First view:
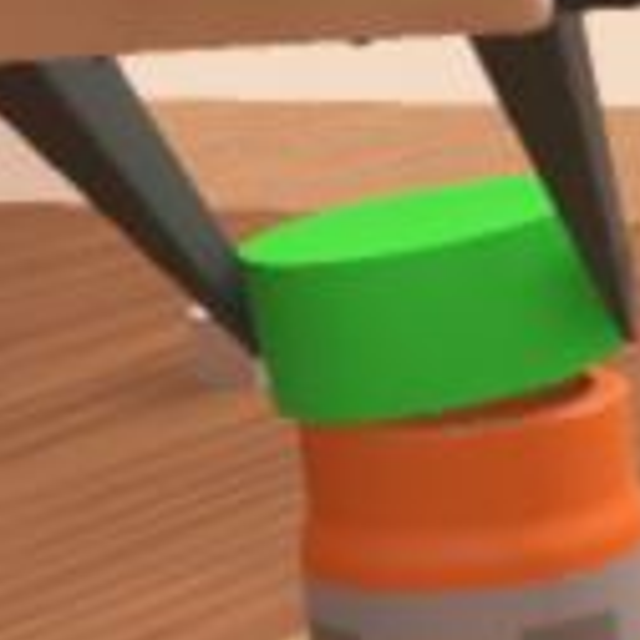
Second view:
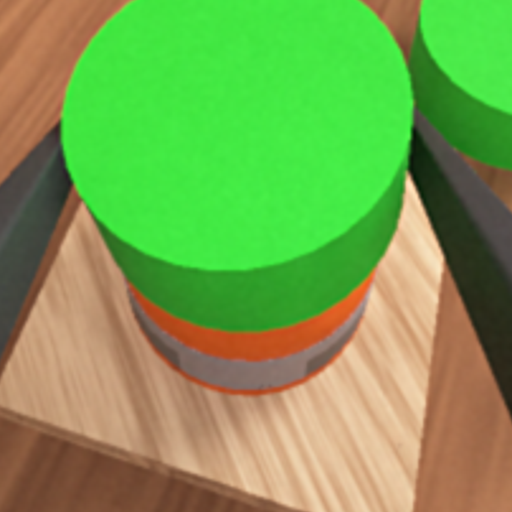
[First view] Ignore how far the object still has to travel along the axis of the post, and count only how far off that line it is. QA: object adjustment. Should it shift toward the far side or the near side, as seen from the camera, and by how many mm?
Far side, 5 mm

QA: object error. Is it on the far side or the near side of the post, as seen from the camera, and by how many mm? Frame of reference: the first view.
Near side, 5 mm

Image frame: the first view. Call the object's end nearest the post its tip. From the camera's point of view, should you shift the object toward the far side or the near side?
The far side

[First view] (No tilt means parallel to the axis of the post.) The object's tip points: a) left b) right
b

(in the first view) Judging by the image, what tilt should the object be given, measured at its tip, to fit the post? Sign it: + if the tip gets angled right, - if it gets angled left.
-6°

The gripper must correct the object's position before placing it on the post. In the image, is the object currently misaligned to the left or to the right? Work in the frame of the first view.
To the left
